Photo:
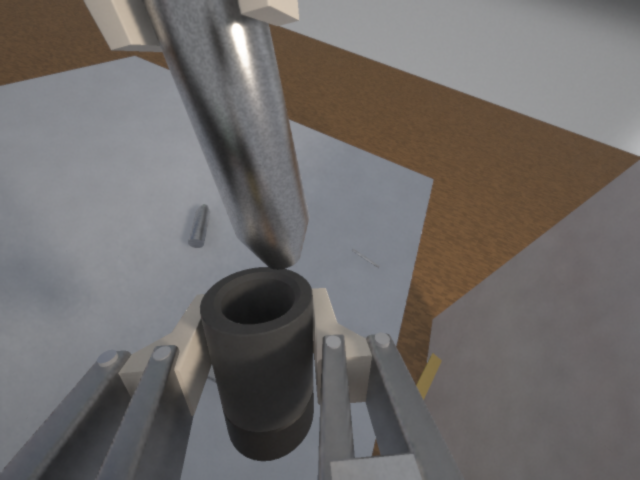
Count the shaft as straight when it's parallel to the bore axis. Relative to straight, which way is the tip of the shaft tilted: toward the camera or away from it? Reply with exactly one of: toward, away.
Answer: away

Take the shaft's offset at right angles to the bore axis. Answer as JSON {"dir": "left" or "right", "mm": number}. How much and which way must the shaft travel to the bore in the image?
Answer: {"dir": "left", "mm": 10}

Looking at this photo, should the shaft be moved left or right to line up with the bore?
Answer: It should be moved left.

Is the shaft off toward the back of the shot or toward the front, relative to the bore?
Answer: Toward the back

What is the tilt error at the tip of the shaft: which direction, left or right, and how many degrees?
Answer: Right, 11°

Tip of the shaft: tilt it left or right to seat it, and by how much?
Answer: Left by 11°

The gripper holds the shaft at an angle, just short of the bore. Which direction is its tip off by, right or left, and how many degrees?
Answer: Right, 11 degrees
